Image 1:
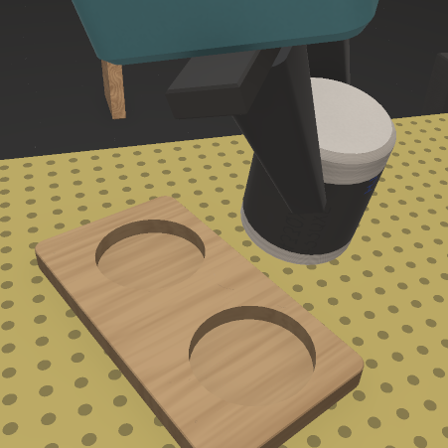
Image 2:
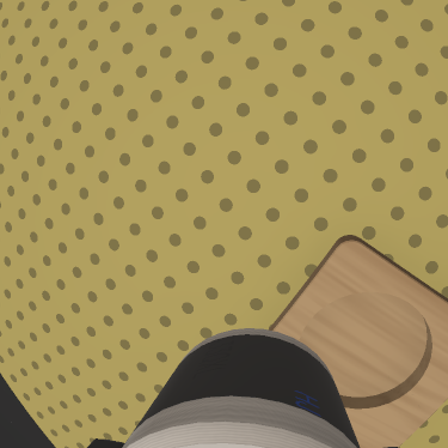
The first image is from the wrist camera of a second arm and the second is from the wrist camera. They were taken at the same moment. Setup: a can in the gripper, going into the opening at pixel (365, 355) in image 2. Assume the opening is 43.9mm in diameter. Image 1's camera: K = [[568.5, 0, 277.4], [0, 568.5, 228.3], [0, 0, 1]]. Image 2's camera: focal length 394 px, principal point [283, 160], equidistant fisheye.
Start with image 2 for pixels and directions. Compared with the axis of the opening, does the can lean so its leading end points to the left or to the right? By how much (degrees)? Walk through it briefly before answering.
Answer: Leading end at [253, 401]
10 mm back along its center line: [251, 421]
If it were straight, that would be at [245, 426]
The difference has a component of 5.6 px to the right
At about 4.62 px/mm, that's 5.6 / 4.62 = 1.2 mm
Its rear end leans asin(1.2 / 10) = 7° that way, so its leading end points to the left
=> left, 7 degrees

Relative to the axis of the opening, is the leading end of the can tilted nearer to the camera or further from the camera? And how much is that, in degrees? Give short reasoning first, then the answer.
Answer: If it were straight, the can would be seen about 37° from end-on
It's seen about 27° from end-on
Its rear end leans 37 - 27 = 10° nearer to the camera, so its leading end points further from the camera
=> further, 10 degrees

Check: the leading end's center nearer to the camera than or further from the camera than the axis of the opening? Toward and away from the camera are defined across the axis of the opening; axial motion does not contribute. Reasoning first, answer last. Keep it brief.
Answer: Image 2: leading end at [253, 401], opening at [365, 355]
Image 1: leading end at [295, 224], opening at [253, 351]
Let g be the gap along the axis, d the offset away from image 2's camera, and s the offset to the right in image 2
s ≈ -29.8 mm
In image 2 it looks 7.0 mm out along the axis: 0.49 g + 0.85 d + 0.2 s = 7.0
In image 1 it looks 10.6 mm across the axis (right is positive): -0.98 d - 0.2 s = 10.6
Solving: g = 34.7 mm, d = -4.7 mm
=> nearer
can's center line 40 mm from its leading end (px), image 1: [326, 133]
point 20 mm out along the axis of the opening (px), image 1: [256, 311]
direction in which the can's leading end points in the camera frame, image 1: [-0.21, 0.67, 0.71]
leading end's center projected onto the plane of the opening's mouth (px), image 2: [272, 340]
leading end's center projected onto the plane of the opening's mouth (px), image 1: [285, 296]

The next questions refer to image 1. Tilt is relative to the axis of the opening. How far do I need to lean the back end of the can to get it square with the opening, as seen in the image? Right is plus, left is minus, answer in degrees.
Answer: -8°

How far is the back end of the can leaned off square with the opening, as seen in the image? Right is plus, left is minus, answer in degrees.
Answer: 8°
